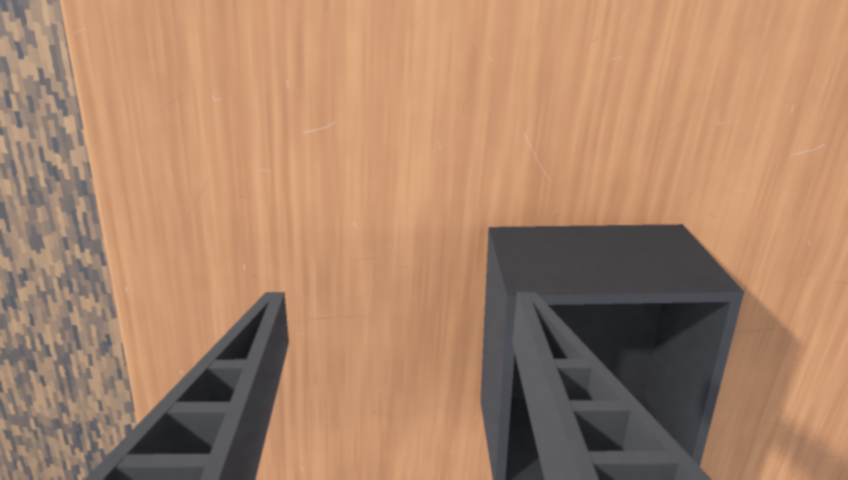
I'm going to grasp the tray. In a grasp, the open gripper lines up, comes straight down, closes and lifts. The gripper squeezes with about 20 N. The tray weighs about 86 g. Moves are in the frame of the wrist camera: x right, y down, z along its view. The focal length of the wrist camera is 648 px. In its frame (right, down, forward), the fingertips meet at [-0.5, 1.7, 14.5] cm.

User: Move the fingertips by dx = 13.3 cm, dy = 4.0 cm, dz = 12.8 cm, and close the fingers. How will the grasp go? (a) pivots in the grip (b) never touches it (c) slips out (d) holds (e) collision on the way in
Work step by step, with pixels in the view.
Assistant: Open fingertips: [667, 376] and [786, 376]
Their height above the table: 3.3 cm
Way in: clear.
The fingers overlap it by 2.3 cm from their tips.
Width at the pads: 0.3 cm
Once gripped, the pads press on it head-on.
Weight: about 86 g
Center of mass: [587, 348], 4.1 cm horizontally from the middle of where it's gripped
The pads can hold that.
Answer: d

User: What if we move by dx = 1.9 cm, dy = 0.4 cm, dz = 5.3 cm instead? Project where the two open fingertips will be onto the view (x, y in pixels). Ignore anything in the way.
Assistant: [387, 310] and [553, 311]

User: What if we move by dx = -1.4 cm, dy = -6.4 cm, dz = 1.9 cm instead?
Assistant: [247, 54] and [449, 57]
